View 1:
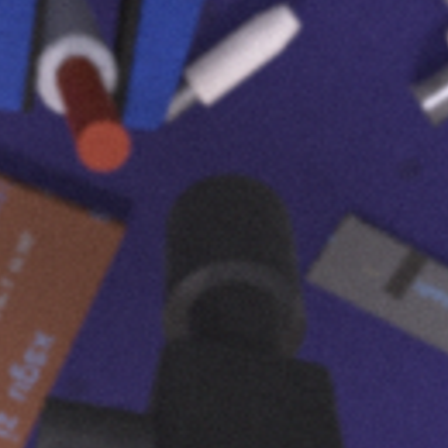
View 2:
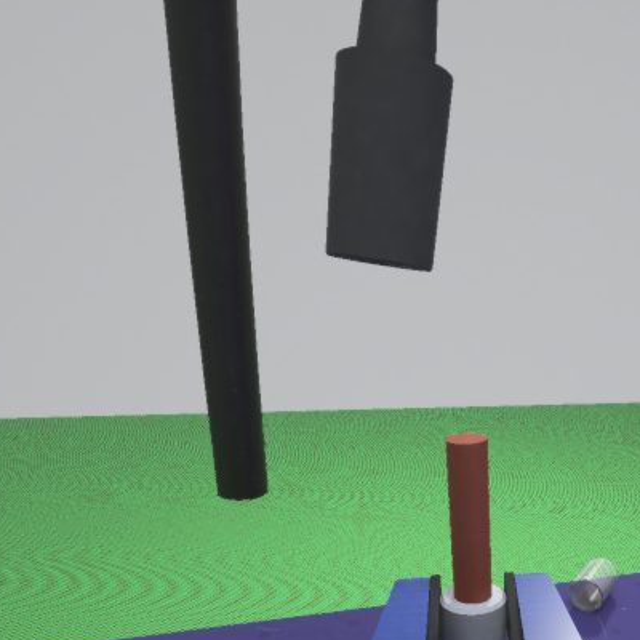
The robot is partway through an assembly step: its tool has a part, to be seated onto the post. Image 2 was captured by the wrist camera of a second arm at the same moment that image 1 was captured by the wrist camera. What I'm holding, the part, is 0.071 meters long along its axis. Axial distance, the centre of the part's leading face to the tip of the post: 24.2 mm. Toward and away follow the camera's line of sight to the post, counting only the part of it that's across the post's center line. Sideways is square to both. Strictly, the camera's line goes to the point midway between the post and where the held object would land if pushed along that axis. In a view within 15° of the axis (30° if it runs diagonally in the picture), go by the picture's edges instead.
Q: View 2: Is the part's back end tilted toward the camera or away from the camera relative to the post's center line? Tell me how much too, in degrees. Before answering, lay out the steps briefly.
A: If it were straight, the part would be seen about 90° from end-on
It's seen about 92° from end-on
Its back end leans 92 - 90 = 2° away from the camera, so its leading end points toward the camera
=> away, 2 degrees
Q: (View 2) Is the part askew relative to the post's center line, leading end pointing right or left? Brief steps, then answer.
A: Leading end at (379, 263)
20 mm back along its center line: (394, 82)
If it were straight, that would be at (363, 78)
The difference has a component of 30.5 px right
At about 8.37 px/mm, that's 30.5 / 8.37 = 3.6 mm
Its back end leans asin(3.6 / 20) = 10° that way, so its leading end points left
=> left
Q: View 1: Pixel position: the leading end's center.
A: (228, 231)
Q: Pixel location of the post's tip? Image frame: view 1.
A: (103, 146)
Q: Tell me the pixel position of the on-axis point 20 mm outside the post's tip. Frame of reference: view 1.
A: (128, 211)
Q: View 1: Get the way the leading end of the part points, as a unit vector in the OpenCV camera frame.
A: [-0.02, -0.56, 0.83]
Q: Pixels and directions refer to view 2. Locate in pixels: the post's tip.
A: (466, 438)
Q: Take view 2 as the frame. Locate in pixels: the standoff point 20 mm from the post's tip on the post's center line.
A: (460, 293)
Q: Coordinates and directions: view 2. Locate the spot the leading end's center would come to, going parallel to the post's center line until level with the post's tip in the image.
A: (395, 442)
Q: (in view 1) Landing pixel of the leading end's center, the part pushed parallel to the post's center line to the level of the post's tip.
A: (187, 152)
